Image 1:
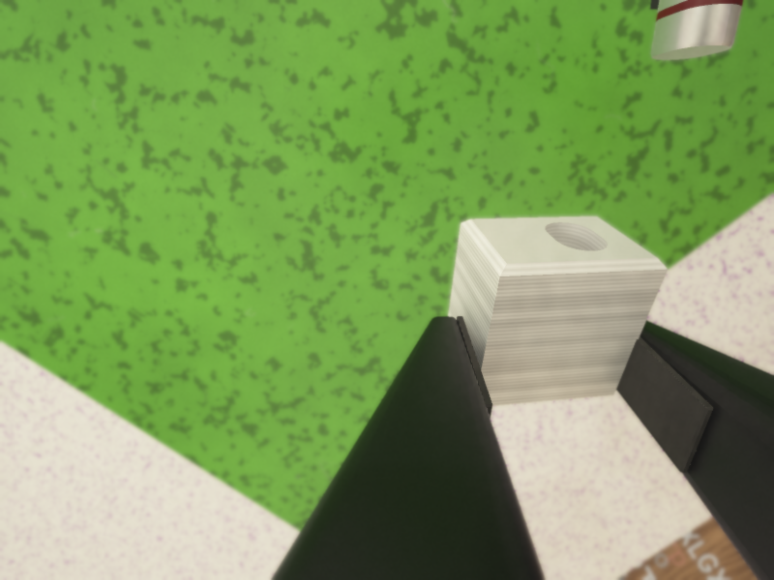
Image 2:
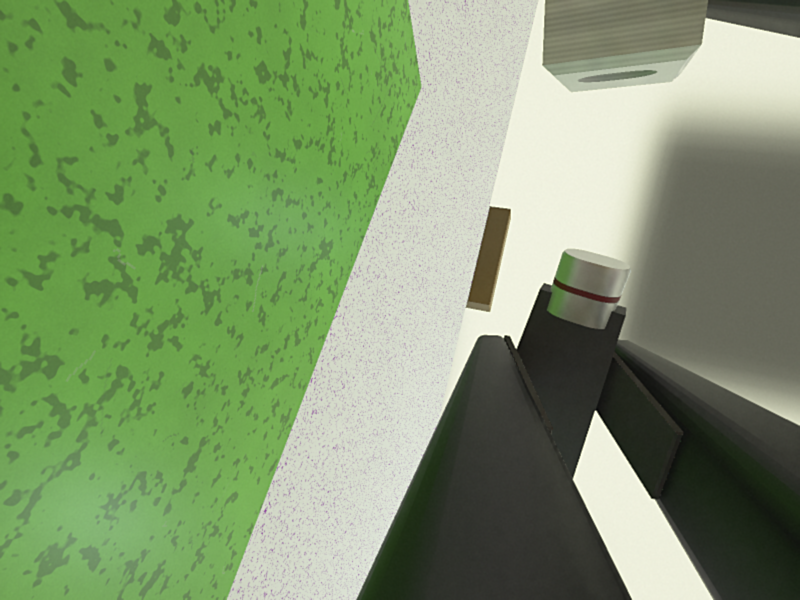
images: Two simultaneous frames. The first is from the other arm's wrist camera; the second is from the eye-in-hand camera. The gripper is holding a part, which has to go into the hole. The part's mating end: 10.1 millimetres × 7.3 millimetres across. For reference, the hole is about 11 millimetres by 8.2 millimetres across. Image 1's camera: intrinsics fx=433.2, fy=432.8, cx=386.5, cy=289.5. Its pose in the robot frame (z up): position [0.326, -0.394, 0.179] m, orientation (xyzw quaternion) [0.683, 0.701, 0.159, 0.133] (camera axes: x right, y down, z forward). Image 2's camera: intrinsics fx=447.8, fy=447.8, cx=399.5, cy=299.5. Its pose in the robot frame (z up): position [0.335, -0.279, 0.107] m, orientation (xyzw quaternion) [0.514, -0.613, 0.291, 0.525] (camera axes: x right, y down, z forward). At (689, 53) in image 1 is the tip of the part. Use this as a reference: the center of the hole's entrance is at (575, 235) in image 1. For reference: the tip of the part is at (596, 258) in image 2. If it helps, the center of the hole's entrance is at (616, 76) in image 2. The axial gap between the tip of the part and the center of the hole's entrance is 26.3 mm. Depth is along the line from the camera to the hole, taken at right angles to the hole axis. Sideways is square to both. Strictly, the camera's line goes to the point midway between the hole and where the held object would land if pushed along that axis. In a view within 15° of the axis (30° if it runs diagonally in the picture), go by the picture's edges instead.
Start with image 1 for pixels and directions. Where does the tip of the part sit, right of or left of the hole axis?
Right
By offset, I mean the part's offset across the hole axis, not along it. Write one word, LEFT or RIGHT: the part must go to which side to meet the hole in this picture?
LEFT
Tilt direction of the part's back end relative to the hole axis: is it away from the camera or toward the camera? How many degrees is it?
11° away
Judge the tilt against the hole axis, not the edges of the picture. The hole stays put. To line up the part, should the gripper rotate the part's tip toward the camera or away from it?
Rotate the tip 11° away from the camera.
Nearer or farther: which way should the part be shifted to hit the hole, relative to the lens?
Nearer
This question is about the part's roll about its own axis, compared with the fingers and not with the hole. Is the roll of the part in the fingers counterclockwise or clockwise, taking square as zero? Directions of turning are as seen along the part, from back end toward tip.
Counterclockwise
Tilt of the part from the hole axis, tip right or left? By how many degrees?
8° right
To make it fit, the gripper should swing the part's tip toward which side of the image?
Left
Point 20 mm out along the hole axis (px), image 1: (613, 102)
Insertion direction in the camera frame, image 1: [-0.04, 0.85, 0.52]
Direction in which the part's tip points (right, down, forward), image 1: [0.00, 0.95, 0.31]
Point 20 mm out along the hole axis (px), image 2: (604, 209)
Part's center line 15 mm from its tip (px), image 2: (566, 343)
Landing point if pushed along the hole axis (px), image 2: (612, 67)
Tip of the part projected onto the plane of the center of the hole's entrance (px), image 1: (625, 233)
